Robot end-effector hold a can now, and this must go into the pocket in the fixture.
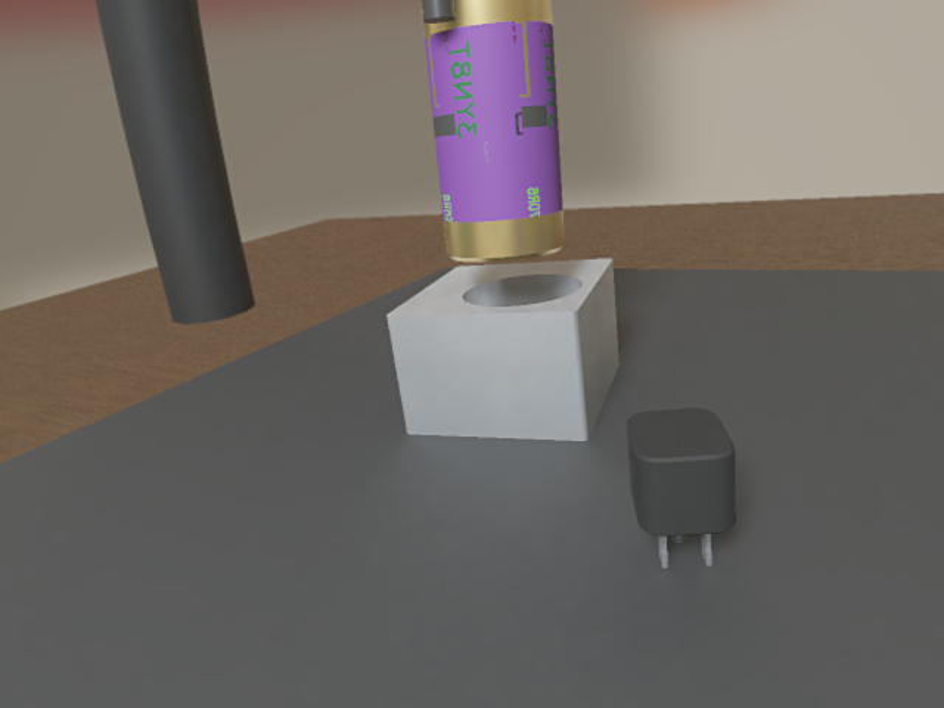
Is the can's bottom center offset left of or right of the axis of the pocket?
Left
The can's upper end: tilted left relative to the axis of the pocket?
No
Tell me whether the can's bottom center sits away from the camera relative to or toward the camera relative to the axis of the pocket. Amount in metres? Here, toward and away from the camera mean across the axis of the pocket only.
Hard to tell from this view: probably between 0.0060 m toward and 0.0050 m away. I'd look again from closer, or from another side.
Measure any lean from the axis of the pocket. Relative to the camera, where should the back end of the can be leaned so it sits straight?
Toward the camera
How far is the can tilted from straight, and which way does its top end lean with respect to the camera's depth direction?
3 degrees, top end away from the camera
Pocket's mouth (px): [521, 289]
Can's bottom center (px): [505, 252]
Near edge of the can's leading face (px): [506, 260]
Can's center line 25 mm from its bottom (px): [501, 195]
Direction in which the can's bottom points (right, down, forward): [0.09, 0.96, 0.28]
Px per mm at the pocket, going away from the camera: 0.5
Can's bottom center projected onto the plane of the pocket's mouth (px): [510, 289]
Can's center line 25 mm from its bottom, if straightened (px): [499, 196]
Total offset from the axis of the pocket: 0.0061 m
